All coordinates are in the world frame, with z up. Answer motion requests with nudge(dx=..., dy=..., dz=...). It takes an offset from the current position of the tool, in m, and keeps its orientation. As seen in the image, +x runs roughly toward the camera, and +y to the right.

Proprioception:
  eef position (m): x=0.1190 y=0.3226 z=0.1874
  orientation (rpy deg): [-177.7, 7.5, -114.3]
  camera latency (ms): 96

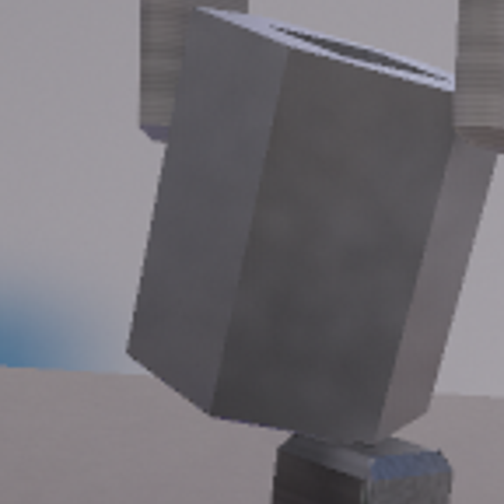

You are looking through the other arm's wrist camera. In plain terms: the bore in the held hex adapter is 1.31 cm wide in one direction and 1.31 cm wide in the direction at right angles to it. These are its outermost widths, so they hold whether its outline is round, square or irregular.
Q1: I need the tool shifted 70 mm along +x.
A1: nudge(dx=0.0700, dy=0.0000, dz=0.0000)
